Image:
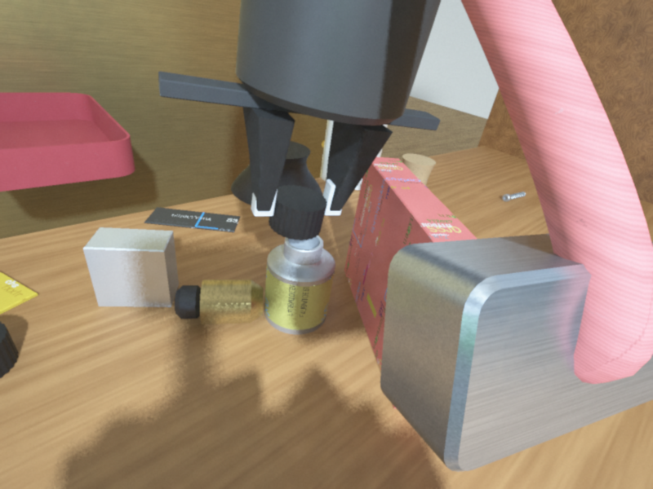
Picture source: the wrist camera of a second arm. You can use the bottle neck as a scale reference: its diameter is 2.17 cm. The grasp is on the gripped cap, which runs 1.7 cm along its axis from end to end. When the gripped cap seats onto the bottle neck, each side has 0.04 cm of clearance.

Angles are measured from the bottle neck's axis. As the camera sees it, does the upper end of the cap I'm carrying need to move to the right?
No
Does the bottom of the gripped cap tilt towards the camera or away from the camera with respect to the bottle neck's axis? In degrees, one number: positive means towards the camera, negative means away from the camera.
-2
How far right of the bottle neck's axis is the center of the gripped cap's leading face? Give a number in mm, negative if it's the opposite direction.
-6.0
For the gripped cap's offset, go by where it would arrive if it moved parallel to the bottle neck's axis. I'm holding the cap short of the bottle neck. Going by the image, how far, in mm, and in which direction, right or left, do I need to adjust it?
6.0 mm, right
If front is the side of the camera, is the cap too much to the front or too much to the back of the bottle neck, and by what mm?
Too much to the front, 2.2 mm.
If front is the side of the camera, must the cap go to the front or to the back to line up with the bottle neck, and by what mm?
To the back, 2.2 mm.
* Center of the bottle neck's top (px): (304, 240)
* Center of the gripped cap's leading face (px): (294, 225)
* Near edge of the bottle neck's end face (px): (303, 250)
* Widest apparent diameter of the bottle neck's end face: 37 px
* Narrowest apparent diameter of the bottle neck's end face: 19 px
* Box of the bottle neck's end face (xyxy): [285, 231, 322, 250]
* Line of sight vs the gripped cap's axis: 59 degrees
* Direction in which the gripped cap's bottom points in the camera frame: [-0.22, 0.81, 0.55]
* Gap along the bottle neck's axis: 10.0 mm
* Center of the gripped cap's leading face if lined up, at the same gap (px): (306, 224)
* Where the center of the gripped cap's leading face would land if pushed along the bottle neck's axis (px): (293, 241)
